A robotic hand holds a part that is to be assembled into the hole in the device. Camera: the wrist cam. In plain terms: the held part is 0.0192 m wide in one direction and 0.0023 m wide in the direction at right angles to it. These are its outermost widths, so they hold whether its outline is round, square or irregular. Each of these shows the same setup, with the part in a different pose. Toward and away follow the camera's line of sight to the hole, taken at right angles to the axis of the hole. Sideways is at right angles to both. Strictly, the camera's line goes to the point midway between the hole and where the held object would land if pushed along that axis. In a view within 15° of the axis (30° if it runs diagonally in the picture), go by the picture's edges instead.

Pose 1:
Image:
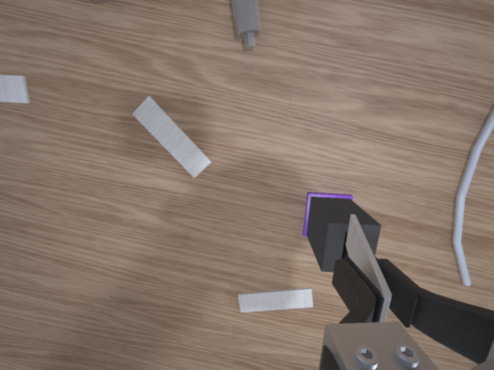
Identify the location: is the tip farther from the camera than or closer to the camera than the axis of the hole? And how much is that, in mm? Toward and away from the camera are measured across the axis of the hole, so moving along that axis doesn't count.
closer, 10 mm

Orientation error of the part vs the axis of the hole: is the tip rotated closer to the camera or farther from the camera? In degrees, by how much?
farther, 8.0°

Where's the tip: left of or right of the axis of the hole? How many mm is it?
right, 8 mm
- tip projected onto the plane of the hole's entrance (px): [348, 228]
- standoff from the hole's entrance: 2 mm

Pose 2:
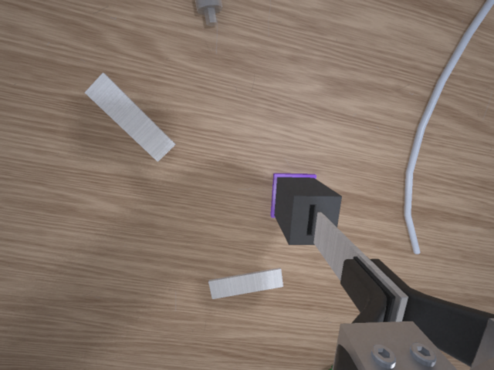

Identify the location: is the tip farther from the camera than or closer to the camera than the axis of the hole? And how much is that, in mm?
0 mm

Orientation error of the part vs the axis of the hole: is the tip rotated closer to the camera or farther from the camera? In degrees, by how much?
0.0°

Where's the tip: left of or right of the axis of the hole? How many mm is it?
0 mm
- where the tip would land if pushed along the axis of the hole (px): [311, 220]
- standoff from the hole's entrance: 11 mm

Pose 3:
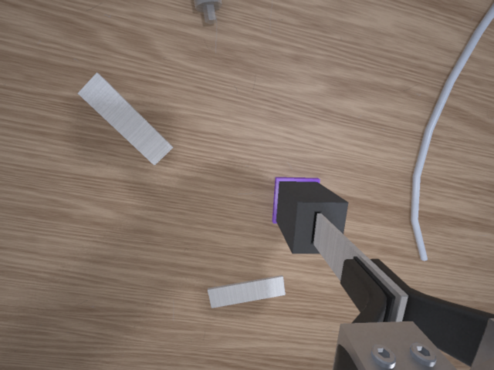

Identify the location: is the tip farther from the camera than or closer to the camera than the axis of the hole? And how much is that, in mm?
0 mm

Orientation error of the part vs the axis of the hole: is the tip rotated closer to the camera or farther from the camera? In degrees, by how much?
farther, 0.3°

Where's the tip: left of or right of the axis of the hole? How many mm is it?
0 mm
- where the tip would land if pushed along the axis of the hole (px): [315, 227]
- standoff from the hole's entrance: 2 mm

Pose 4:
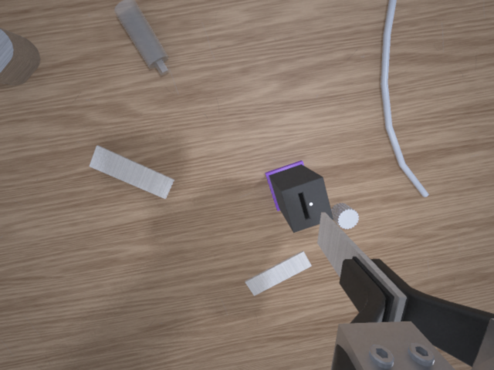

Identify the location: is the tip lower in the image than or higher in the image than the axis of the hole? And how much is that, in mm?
lower, 2 mm

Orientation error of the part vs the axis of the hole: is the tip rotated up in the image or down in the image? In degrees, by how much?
down, 0.1°

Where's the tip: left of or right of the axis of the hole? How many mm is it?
right, 1 mm
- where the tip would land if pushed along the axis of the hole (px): [304, 209]
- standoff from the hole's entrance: 30 mm

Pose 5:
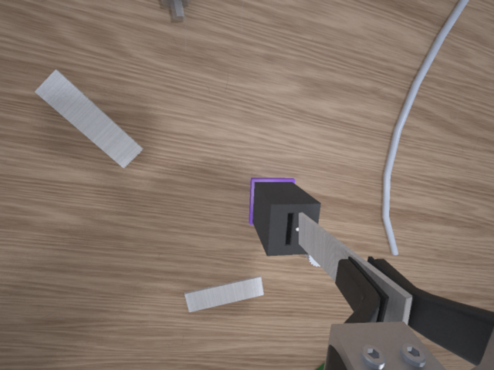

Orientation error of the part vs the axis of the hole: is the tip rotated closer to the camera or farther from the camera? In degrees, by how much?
closer, 4.6°

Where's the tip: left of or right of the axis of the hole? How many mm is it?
right, 5 mm
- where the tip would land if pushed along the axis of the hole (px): [297, 224]
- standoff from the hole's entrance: 4 mm

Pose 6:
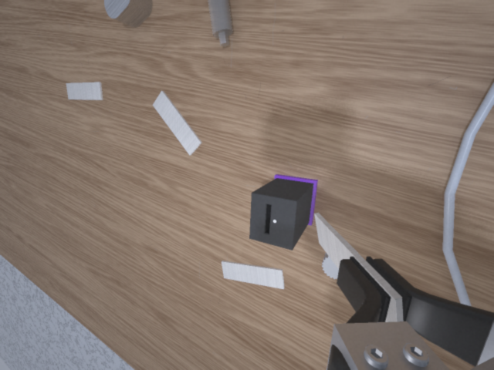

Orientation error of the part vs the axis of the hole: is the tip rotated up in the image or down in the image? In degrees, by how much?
up, 1.0°

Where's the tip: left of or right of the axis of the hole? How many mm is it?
right, 32 mm
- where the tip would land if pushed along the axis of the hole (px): [319, 226]
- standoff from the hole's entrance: 2 mm
